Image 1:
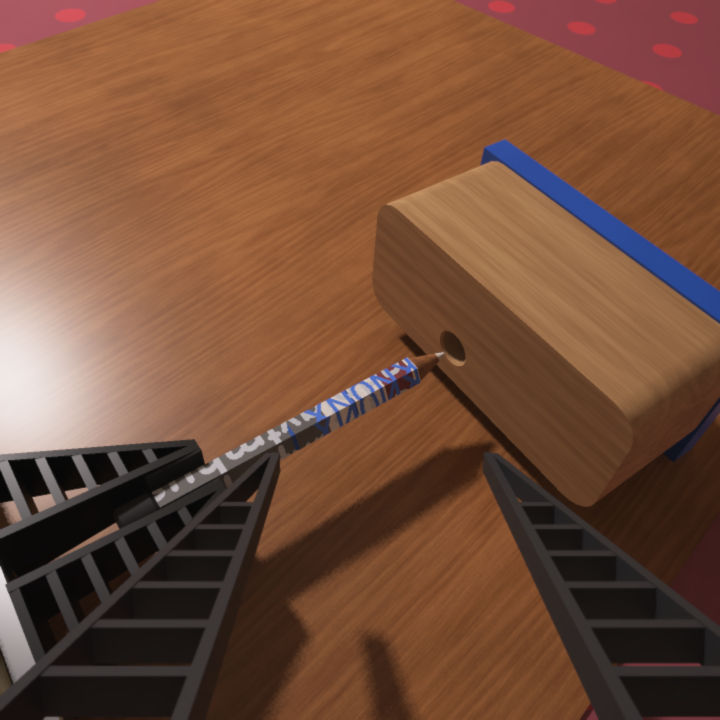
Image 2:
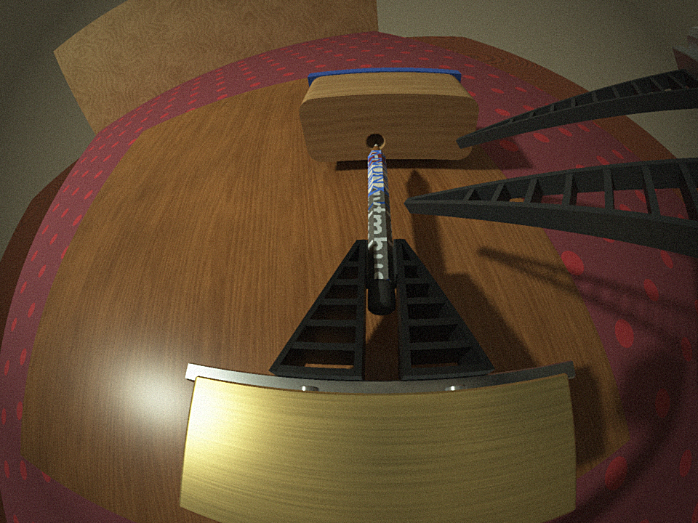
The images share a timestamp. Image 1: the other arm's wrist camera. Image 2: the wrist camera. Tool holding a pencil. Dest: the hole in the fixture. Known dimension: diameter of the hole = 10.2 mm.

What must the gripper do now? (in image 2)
It's lined up and straight, so slide it straight in.
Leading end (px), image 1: (443, 353)
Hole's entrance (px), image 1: (452, 348)
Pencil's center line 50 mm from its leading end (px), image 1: (298, 432)
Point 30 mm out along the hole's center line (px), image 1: (370, 392)
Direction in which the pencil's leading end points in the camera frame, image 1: [0.82, -0.42, 0.40]
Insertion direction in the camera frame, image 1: [0.82, -0.42, 0.40]
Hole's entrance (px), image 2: (375, 141)
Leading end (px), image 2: (376, 144)
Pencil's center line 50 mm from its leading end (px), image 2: (379, 204)
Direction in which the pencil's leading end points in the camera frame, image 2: [0.05, -0.82, 0.57]
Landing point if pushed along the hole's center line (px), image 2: (375, 141)
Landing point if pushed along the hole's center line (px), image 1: (453, 348)
